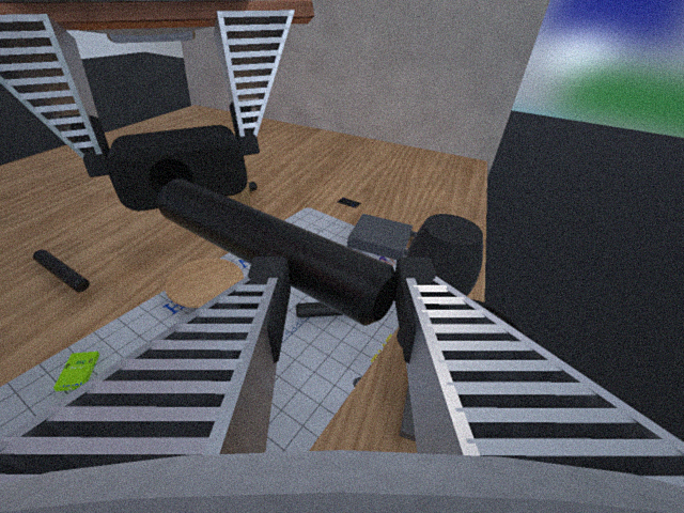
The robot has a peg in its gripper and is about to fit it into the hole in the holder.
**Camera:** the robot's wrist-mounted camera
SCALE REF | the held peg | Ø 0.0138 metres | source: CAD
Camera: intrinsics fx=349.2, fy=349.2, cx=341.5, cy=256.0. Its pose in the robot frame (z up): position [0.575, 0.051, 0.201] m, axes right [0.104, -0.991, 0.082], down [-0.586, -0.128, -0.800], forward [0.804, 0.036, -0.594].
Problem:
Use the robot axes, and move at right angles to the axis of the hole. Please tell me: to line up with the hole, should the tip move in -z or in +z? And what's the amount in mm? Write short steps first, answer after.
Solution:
Move right ≈ -0.9 mm, along [0.47, -0.87, -0.12]
Move away from the camera ≈ 1.7 mm, along [-0.08, 0.09, -0.99]
z: -0.9 × -0.12 + 1.7 × -0.99 = -1.6 mm
So: -z, 1.6 mm

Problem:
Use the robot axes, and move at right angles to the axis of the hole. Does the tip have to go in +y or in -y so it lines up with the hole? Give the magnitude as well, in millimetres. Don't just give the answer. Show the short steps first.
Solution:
Move right ≈ -0.9 mm, along [0.47, -0.87, -0.12]
Move away from the camera ≈ 1.7 mm, along [-0.08, 0.09, -0.99]
y: -0.9 × -0.87 + 1.7 × 0.09 = 0.9 mm
So: +y, 0.9 mm

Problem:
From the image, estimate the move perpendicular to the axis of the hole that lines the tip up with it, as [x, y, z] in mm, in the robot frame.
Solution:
[-0.6, 0.9, -1.6]

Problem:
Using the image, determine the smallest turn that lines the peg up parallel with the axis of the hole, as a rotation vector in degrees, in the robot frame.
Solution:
[1, -4, -29]

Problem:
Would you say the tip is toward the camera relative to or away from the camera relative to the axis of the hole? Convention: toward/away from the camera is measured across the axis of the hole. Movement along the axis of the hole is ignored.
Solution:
Toward

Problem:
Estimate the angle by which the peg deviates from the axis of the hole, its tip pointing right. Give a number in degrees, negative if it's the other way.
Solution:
-29

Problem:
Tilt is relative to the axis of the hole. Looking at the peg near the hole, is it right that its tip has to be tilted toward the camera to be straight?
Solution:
Yes

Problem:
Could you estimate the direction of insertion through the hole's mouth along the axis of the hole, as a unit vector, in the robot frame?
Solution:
[0.88, 0.48, -0.03]

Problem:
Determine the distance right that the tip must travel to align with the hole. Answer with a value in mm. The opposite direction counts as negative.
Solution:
-0.9

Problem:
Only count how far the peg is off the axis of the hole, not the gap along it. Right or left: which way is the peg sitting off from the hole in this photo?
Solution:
right
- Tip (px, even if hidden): x=176, y=199
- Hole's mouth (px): x=171, y=178
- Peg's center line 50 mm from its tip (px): x=287, y=252
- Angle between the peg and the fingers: 52°
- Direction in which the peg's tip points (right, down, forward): [-0.79, -0.35, 0.51]
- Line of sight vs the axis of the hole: 22°
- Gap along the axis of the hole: 20.8 mm
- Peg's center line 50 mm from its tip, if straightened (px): x=184, y=300
